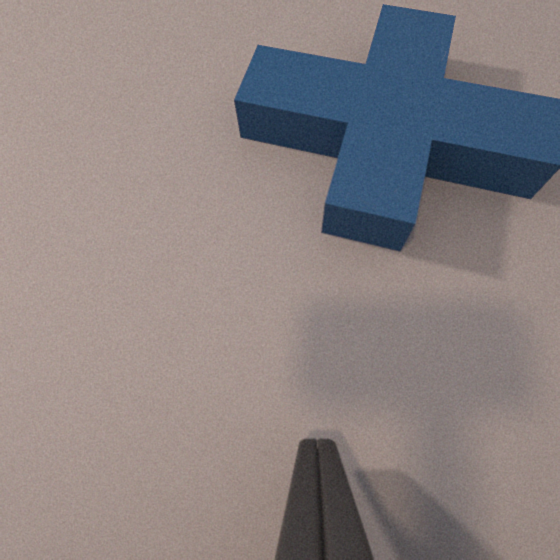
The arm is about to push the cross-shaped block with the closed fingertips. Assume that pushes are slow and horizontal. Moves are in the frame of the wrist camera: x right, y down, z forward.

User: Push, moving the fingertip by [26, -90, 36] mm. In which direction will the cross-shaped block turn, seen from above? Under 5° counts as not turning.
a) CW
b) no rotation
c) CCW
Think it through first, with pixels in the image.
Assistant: The push goes from [317, 443] to [389, 116].
In the image, it goes mostly up.
The center of mass is at [391, 120].
The push's line passes through the center of mass.
Pushing up, through the center of mass, slides it with almost no turn.
Answer: b
